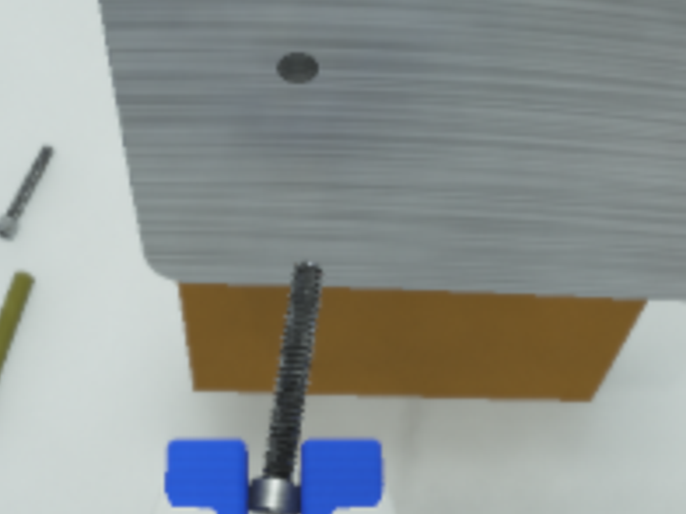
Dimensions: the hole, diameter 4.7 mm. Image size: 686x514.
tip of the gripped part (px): (309, 267)
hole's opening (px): (297, 68)
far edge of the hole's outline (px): (297, 83)
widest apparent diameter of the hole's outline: 42 px
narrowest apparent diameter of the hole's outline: 31 px
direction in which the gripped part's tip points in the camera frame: [0.15, -0.95, 0.27]
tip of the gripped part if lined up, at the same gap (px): (295, 137)
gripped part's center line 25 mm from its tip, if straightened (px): (306, 451)
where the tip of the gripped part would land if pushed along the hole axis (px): (310, 199)

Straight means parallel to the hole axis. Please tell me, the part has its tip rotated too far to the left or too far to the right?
Too far to the right.

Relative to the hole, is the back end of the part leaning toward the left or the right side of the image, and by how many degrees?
Toward the left side, 7 degrees

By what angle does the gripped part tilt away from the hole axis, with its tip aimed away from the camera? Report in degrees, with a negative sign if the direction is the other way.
-15

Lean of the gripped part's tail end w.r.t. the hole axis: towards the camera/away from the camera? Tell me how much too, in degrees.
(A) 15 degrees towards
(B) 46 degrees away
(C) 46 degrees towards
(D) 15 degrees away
D

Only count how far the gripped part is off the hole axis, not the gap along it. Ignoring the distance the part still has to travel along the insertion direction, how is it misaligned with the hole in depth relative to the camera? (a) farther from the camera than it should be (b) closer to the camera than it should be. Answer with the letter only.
a
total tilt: 16 degrees
